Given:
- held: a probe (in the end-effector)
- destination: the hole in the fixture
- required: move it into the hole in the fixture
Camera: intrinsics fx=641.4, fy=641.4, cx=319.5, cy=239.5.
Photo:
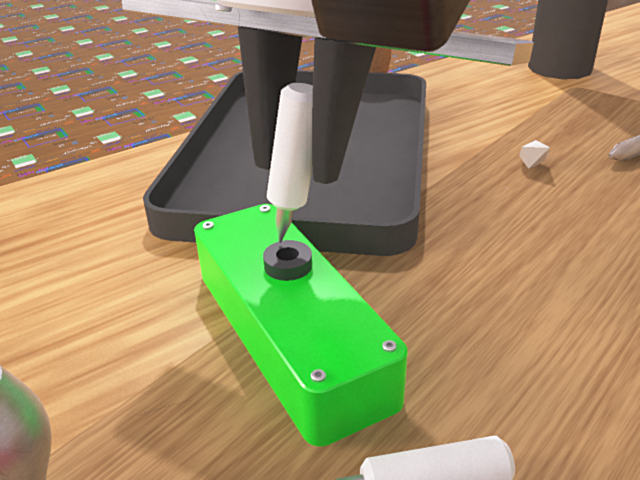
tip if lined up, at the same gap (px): (287, 251)
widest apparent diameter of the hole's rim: 23 px
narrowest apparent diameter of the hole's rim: 13 px
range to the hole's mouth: 22.4 cm
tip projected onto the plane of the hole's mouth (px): (280, 245)
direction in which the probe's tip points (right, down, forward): [-0.16, 0.84, 0.52]
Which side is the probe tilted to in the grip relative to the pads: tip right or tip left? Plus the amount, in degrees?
left, 8 degrees
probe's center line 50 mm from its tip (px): (300, 109)
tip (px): (280, 242)
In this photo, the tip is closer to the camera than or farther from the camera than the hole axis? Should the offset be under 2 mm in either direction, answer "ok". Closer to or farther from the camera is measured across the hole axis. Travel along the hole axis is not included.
farther
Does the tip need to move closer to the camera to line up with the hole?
yes
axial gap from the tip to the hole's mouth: 1.2 mm
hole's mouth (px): (287, 253)
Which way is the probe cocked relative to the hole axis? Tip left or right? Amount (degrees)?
left, 11 degrees
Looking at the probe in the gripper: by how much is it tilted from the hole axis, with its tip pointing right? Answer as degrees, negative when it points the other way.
-11
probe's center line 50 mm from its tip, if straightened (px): (270, 110)
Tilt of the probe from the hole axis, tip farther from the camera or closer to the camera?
closer
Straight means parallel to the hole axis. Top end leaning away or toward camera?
away
